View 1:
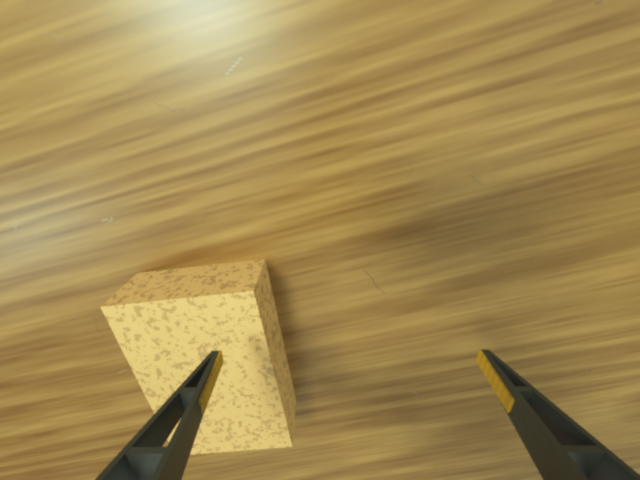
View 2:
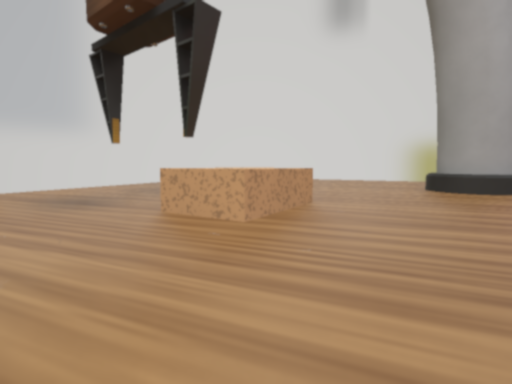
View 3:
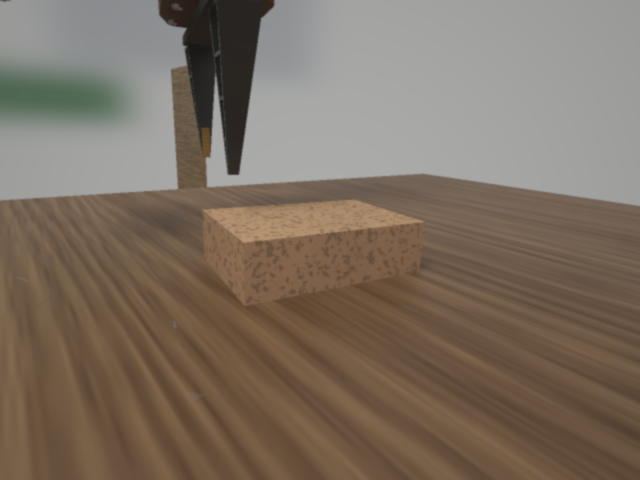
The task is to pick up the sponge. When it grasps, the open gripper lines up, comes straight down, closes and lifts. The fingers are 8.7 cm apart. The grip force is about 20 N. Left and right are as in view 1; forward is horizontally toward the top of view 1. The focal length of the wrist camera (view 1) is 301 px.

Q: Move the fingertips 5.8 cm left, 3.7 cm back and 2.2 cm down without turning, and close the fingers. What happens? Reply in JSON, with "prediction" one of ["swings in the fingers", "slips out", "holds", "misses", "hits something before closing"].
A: {"prediction": "holds"}

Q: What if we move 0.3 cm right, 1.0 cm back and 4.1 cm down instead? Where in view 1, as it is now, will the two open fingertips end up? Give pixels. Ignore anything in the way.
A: (257, 306) and (439, 305)

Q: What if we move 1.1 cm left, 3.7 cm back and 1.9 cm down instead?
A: (221, 386) and (414, 385)

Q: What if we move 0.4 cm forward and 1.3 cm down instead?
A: (231, 321) and (463, 320)

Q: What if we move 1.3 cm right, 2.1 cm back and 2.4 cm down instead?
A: (274, 351) and (471, 350)

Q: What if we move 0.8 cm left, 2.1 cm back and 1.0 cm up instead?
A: (200, 424) and (455, 423)

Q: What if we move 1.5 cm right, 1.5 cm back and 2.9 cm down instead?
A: (278, 333) and (471, 332)
